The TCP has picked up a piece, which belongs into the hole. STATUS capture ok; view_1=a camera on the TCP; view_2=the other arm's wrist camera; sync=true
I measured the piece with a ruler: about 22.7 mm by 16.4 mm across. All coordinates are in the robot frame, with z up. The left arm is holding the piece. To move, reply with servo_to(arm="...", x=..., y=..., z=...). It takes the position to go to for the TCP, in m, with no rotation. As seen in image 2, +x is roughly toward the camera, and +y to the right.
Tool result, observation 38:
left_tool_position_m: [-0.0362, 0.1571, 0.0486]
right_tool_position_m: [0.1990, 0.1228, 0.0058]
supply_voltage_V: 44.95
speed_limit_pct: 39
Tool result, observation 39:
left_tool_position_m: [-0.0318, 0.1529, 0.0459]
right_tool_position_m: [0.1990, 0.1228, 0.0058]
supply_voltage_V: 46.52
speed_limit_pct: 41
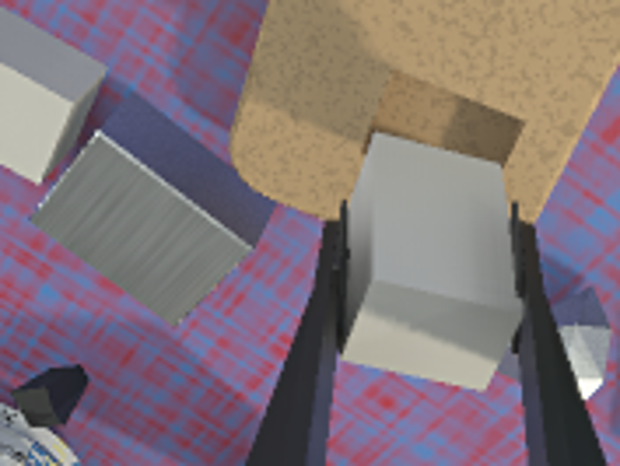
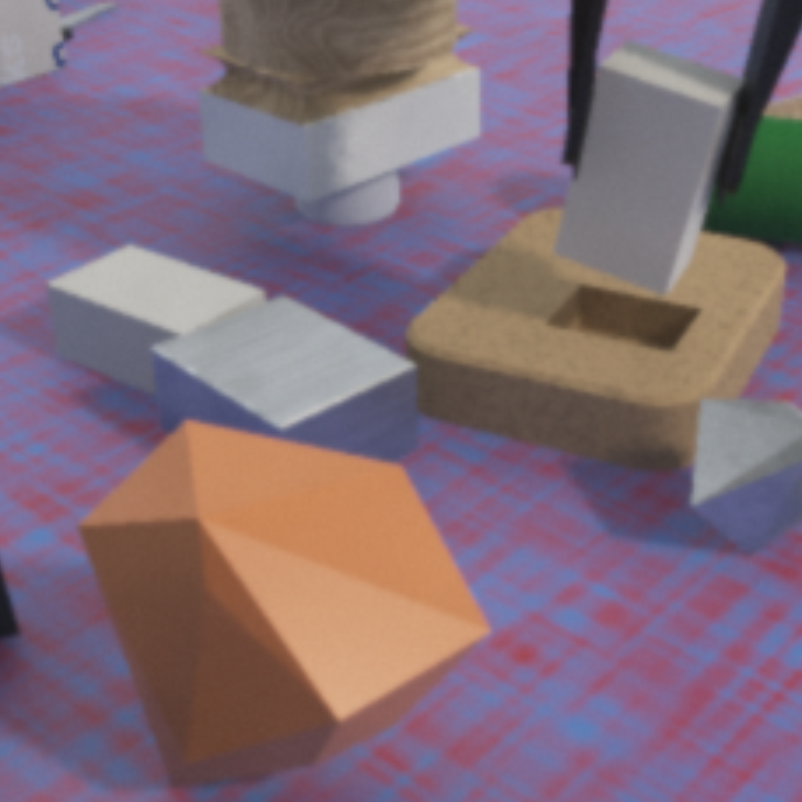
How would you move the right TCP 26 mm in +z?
servo_to(arm="right", x=0.1990, y=0.1228, z=0.0318)
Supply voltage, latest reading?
46.52 V
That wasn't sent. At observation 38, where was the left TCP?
[-0.0362, 0.1571, 0.0486]
